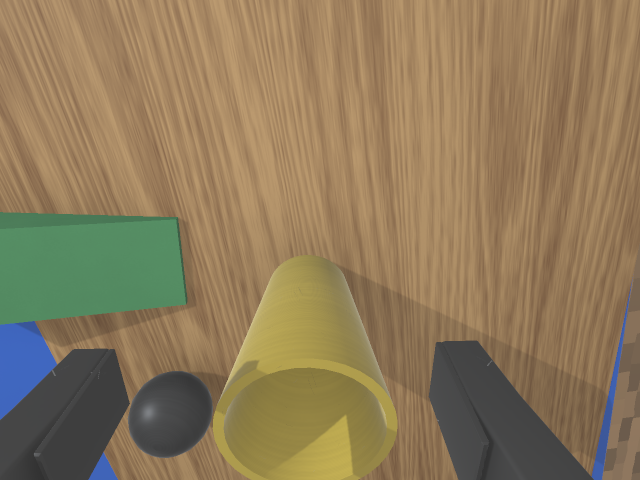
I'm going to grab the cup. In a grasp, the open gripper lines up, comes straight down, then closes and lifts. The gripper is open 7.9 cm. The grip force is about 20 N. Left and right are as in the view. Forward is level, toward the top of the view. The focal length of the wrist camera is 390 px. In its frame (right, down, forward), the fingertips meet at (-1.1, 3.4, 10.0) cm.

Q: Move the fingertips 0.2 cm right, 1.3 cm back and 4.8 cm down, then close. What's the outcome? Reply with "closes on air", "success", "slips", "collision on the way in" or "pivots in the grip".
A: slips

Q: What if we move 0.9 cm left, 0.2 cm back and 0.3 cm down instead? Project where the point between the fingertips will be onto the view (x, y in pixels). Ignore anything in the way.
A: (246, 371)

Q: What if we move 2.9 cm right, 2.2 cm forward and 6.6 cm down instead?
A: (364, 207)
